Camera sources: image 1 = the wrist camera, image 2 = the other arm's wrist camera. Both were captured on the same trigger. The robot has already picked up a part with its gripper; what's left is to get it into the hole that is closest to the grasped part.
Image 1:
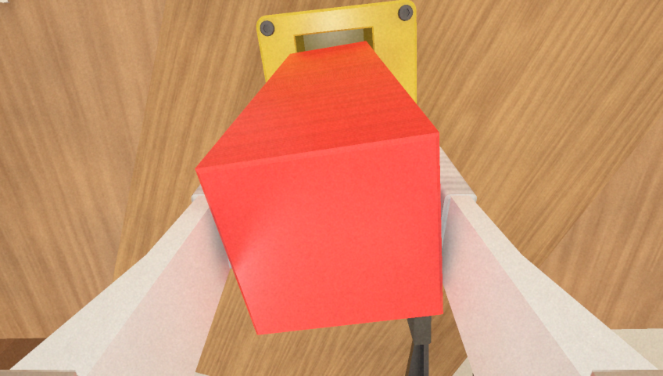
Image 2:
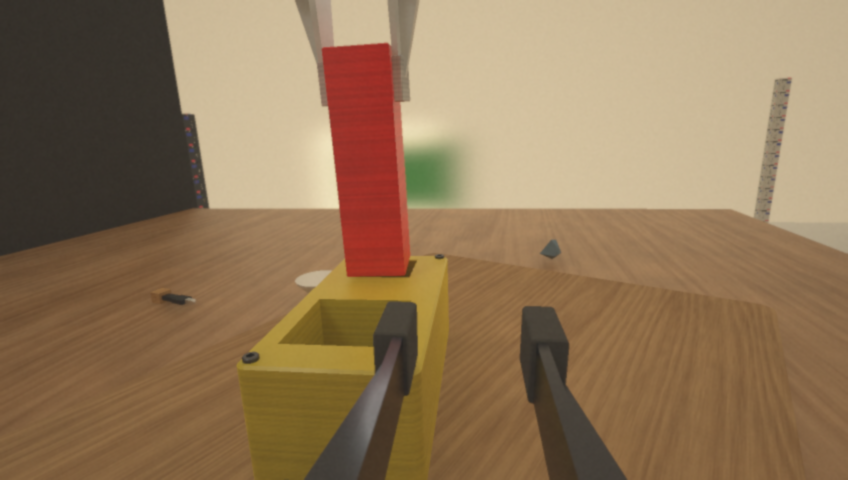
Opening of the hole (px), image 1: (337, 72)
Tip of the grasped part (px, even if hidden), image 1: (333, 85)
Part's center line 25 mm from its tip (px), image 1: (333, 98)
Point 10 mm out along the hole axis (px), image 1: (337, 75)
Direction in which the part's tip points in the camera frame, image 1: [0.00, -0.47, 0.89]
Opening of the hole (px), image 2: (385, 267)
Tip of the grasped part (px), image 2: (380, 266)
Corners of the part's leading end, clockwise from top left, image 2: (359, 258), (409, 256), (404, 275), (348, 277)
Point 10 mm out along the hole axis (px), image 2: (385, 253)
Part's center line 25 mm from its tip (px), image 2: (377, 229)
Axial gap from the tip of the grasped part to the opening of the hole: 2.8 mm
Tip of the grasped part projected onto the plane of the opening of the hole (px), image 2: (380, 270)
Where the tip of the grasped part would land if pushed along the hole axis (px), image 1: (333, 85)

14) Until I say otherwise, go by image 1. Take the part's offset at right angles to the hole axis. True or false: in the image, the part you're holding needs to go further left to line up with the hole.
False

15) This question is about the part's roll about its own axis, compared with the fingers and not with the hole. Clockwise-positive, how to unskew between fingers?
+9°

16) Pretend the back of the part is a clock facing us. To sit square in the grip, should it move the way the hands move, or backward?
It should move the way the hands move, 9°.

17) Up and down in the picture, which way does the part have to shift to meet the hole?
Up

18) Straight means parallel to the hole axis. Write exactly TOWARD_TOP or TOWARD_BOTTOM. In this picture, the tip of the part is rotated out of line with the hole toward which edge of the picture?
TOWARD_TOP

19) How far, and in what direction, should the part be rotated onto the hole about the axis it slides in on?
3 degrees clockwise

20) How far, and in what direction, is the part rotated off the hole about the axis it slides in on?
3 degrees counterclockwise

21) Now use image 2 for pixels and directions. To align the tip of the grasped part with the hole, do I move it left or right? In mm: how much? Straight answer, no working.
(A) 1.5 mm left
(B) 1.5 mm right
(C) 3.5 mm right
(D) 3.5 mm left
C

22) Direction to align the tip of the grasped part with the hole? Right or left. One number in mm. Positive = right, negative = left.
3.5
